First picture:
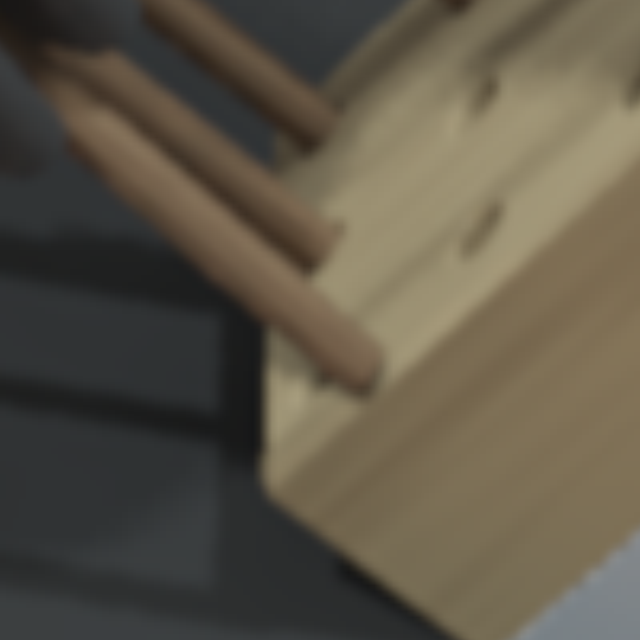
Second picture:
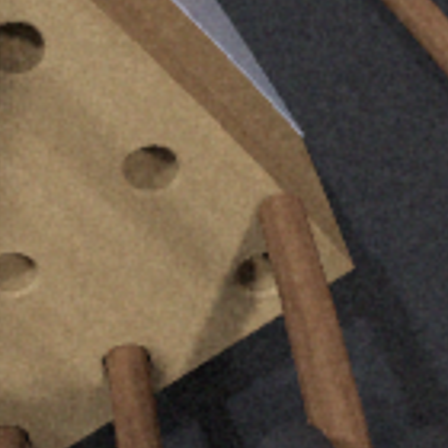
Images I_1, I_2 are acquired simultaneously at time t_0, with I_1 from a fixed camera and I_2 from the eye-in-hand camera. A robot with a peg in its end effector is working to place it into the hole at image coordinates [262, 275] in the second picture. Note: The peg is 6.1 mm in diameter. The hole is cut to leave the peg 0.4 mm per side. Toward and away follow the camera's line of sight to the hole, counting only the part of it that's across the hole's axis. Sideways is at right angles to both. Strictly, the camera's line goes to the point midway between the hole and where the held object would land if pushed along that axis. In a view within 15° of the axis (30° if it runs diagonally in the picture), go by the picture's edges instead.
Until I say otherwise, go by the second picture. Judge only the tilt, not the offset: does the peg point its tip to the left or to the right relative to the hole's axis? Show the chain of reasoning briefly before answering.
Tip at (280, 210)
30 mm back along its center line: (325, 377)
If it were straight, that would be at (337, 379)
The difference has a component of 10.7 px to the left
At about 8.88 px/mm, that's 10.7 / 8.88 = 1.2 mm
Its rear end leans asin(1.2 / 30) = 2° that way, so its tip points to the right
Final answer: right

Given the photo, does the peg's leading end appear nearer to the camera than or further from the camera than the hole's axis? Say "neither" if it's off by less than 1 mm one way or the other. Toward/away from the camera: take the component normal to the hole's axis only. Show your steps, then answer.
The second picture: tip at (280, 210), hole at (262, 275)
The first picture: tip at (366, 371), hole at (318, 376)
Let g be the gap along the axis, d the offset away from the second picture's camera, and s the offset to the right in the second picture
s ≈ 5.1 mm
In the second picture it looks -7.4 mm out along the axis: 0.69 g + 0.72 d - 0.02 s = -7.4
In the first picture it looks -3.7 mm out along the axis: 0.93 g + 0.28 d - 0.25 s = -3.7
Solving: g = 0.6 mm, d = -10.7 mm
Final answer: nearer
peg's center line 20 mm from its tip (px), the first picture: (230, 253)
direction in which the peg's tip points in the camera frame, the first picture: [0.73, 0.53, 0.43]
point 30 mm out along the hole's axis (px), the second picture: (310, 444)
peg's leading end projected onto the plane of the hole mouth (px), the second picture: (279, 206)
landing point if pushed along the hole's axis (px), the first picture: (371, 374)

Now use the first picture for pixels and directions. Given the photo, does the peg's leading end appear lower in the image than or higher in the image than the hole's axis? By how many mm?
3.6 mm higher

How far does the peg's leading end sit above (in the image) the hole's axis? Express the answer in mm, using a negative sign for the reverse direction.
3.6
